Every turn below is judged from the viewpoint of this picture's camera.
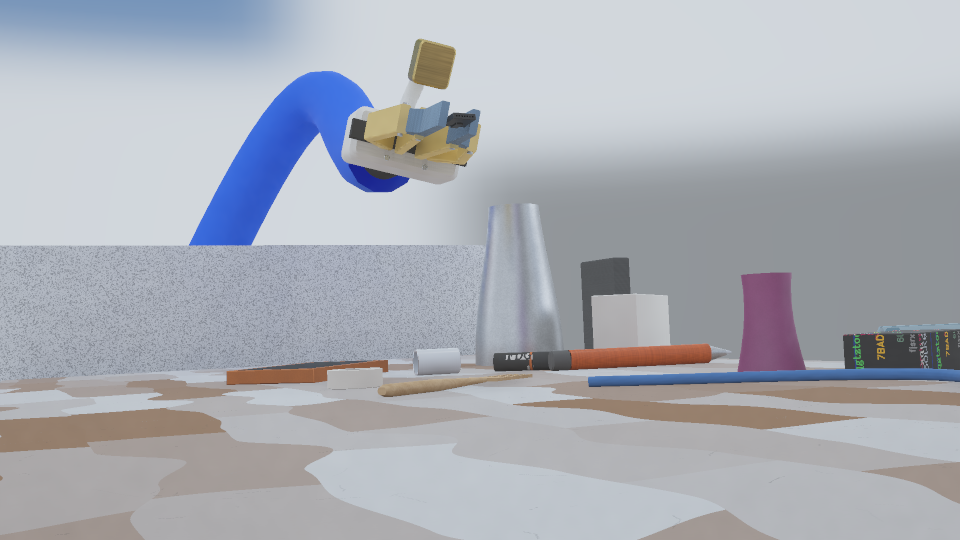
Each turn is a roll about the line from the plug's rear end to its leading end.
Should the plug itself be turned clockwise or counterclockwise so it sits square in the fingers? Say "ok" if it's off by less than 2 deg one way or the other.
clockwise
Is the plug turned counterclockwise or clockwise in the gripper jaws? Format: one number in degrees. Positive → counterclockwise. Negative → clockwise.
11
